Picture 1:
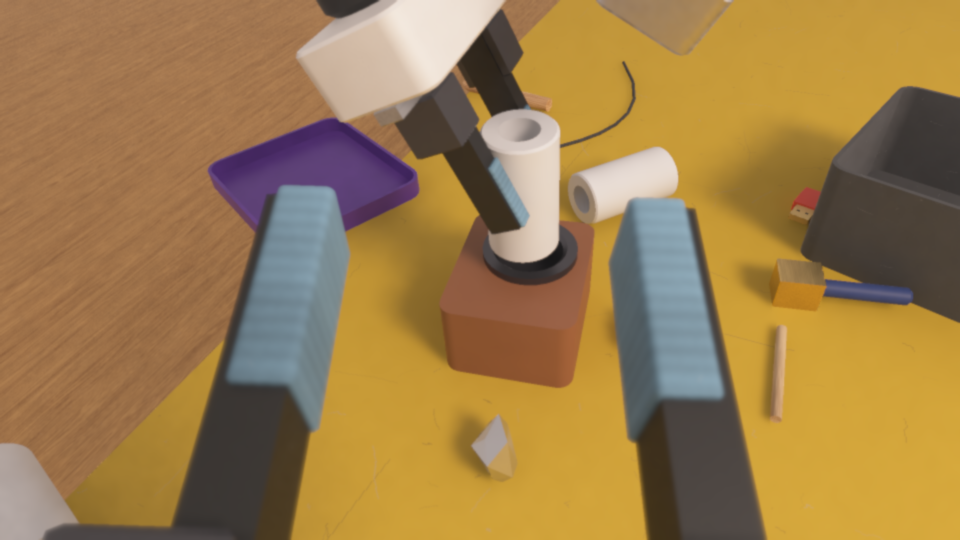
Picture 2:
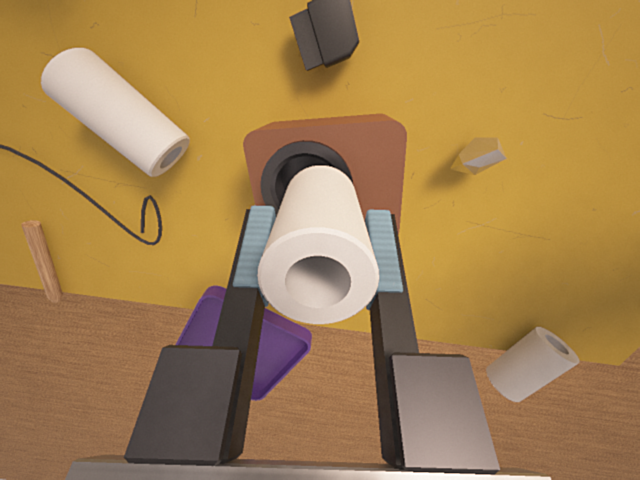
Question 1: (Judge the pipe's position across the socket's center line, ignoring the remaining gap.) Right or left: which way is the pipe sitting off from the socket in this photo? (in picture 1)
left
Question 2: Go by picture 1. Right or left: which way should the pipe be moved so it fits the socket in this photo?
right
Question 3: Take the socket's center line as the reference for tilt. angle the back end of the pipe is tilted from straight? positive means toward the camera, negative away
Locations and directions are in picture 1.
+3°
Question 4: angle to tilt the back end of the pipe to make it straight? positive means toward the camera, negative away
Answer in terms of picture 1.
-3°
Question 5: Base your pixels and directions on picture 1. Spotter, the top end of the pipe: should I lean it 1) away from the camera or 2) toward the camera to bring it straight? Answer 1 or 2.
1
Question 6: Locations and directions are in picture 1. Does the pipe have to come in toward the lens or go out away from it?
out
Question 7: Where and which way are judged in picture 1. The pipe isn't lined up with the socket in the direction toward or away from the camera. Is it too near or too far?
Too near
